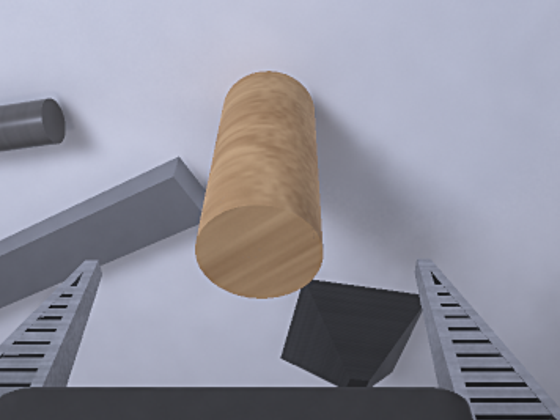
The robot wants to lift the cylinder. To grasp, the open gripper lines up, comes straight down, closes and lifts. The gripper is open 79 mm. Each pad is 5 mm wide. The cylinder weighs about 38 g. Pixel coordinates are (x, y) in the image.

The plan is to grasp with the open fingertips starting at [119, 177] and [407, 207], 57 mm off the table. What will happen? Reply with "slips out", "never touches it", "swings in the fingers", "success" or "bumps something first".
success
